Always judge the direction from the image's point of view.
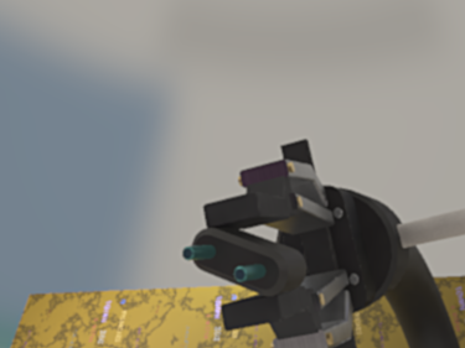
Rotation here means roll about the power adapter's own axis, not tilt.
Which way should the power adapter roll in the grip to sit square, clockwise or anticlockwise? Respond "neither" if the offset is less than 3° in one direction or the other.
anticlockwise

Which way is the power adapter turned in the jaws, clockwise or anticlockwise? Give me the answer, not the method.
clockwise
